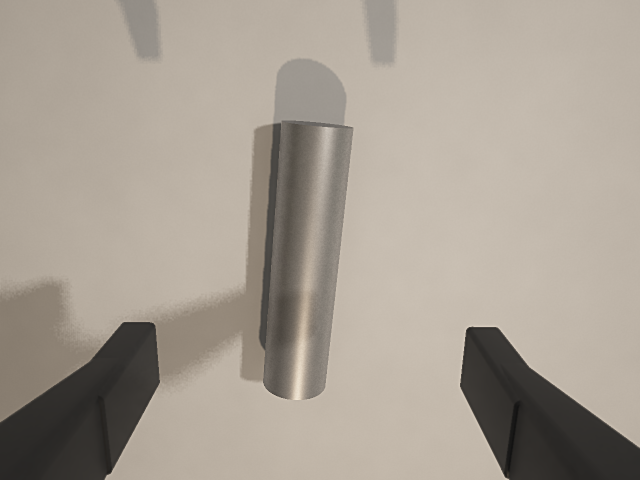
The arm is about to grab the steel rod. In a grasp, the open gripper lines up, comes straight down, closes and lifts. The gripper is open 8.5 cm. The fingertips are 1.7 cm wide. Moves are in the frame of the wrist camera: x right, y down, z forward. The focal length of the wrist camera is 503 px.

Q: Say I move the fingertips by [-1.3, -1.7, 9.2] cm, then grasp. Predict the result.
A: It's held firmly, and lifts cleanly.

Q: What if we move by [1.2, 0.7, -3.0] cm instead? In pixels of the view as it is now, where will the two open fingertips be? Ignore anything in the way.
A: [167, 417] and [553, 422]
